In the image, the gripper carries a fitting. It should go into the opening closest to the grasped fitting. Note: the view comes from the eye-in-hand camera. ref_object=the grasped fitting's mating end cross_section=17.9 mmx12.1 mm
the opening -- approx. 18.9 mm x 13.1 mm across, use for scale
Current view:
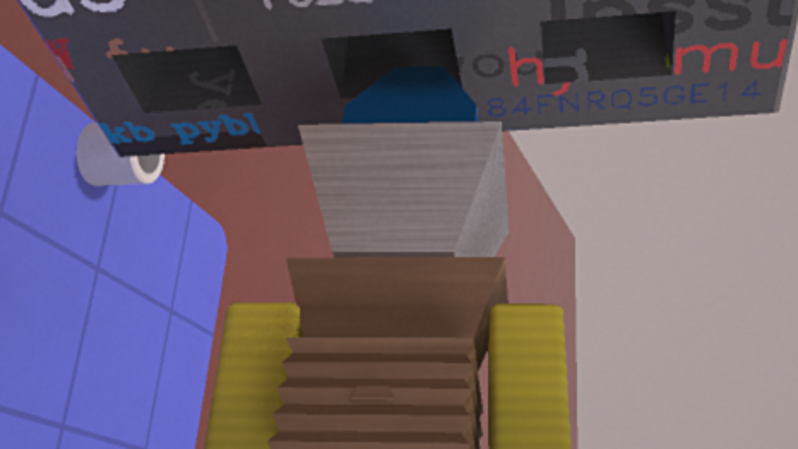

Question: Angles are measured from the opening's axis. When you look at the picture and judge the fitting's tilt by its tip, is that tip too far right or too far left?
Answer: The tip is too far right.

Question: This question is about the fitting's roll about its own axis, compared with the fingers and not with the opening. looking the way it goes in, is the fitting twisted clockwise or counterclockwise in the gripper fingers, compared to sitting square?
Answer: counterclockwise

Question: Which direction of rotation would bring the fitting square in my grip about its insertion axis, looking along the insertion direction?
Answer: Clockwise

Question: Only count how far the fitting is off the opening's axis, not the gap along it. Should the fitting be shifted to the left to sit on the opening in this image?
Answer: Yes

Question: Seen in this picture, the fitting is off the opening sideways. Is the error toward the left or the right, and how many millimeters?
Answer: Toward the right, 4.1 mm

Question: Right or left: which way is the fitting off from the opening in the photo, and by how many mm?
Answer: Right, 4.1 mm

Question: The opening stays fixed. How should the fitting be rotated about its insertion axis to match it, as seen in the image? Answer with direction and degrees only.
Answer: counterclockwise 3 degrees
